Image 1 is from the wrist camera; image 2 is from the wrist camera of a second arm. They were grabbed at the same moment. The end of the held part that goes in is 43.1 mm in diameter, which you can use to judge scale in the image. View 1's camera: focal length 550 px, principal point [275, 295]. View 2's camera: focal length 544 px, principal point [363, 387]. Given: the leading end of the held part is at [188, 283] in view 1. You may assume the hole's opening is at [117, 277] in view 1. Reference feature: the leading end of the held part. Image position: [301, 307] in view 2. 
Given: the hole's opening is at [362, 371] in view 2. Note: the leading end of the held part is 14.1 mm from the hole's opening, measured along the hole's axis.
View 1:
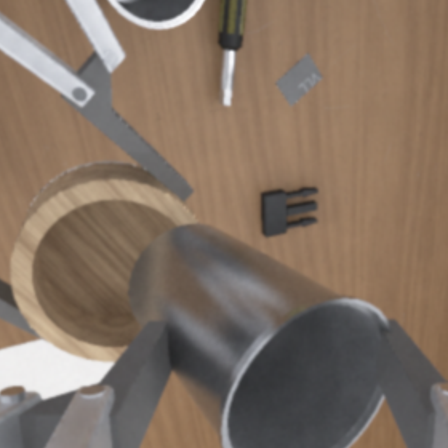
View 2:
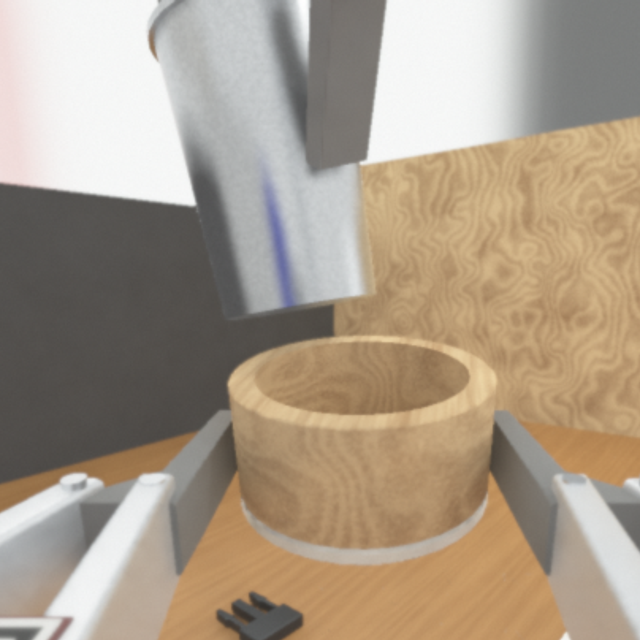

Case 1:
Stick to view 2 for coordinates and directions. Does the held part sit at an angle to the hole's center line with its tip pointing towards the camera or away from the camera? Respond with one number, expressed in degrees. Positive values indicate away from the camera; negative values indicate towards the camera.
-14.3
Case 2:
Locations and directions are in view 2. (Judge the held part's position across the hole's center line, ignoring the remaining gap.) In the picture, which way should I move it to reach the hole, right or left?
right
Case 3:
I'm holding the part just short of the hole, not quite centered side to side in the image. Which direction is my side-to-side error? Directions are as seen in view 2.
Leftward.
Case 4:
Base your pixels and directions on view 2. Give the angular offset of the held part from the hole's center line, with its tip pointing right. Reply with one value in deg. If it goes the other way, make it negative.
+8.3
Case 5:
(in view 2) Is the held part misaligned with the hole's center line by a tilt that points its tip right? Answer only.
Yes
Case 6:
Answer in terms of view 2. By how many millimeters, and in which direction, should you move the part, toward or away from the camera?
16.9 mm toward the camera
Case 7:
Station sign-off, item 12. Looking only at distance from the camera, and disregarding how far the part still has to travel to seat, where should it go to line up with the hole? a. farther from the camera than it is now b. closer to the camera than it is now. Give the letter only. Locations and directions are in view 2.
b
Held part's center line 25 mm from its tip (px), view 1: [223, 313]
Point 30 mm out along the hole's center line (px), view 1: [122, 312]
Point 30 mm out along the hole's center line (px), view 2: [360, 257]
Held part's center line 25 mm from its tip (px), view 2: [284, 218]
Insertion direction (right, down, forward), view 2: [0.01, 0.93, 0.36]
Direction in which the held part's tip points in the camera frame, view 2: [0.17, 0.98, 0.13]
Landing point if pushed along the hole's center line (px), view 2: [304, 354]
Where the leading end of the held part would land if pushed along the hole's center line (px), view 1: [182, 268]
